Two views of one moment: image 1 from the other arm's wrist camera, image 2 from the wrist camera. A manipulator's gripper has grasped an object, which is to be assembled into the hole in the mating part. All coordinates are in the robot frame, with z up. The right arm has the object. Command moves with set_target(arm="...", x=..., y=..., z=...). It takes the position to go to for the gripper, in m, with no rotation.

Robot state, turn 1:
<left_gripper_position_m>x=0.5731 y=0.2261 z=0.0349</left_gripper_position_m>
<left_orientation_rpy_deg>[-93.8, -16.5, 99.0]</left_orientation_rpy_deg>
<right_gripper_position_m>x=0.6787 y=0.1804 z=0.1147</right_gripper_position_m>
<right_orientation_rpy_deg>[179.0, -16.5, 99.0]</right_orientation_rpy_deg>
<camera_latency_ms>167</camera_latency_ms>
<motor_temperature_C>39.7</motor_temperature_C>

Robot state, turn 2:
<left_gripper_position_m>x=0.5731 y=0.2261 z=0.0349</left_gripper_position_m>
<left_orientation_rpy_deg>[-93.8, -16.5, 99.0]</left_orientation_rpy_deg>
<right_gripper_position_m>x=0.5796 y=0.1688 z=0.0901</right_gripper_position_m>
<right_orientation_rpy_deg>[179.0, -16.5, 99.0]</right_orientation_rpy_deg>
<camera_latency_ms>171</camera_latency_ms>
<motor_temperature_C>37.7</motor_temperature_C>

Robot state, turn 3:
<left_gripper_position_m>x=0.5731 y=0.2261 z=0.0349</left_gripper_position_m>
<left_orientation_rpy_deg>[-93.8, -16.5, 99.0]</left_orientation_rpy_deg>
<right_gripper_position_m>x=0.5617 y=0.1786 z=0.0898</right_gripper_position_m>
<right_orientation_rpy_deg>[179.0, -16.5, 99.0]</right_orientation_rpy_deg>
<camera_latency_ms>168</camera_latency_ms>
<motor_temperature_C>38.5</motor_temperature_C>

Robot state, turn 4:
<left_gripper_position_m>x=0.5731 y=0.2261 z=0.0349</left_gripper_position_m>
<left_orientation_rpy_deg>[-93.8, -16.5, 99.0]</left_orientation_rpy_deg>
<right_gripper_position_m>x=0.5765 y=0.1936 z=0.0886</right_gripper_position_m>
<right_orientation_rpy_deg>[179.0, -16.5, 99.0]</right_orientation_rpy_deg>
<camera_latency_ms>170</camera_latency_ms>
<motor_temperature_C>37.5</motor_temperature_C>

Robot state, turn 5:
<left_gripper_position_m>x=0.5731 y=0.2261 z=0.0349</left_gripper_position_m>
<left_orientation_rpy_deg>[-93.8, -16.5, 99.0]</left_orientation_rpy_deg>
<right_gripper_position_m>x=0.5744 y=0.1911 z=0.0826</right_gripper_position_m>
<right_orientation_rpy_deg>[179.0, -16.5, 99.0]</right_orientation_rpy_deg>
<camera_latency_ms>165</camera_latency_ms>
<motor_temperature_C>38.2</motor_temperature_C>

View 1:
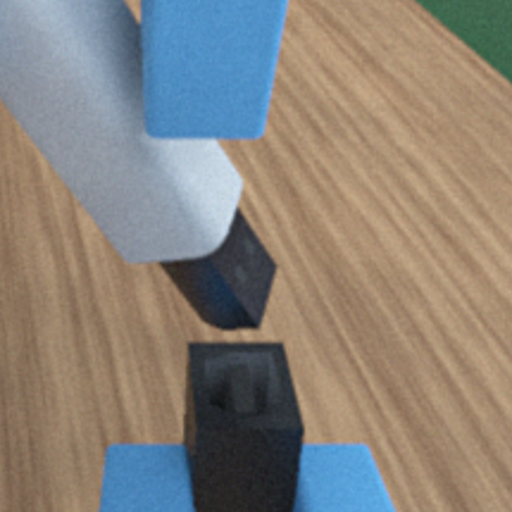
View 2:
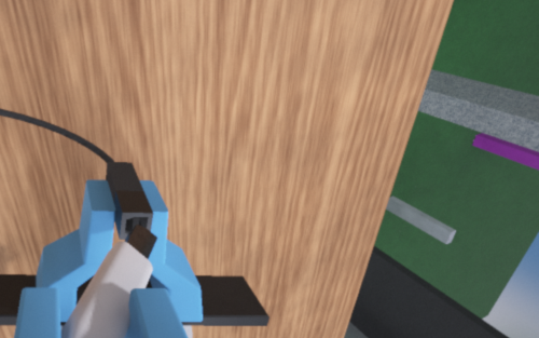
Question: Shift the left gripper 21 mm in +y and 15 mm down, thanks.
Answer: set_target(arm="left", x=0.5731, y=0.2471, z=0.0199)
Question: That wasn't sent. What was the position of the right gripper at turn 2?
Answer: x=0.5796 y=0.1688 z=0.0901
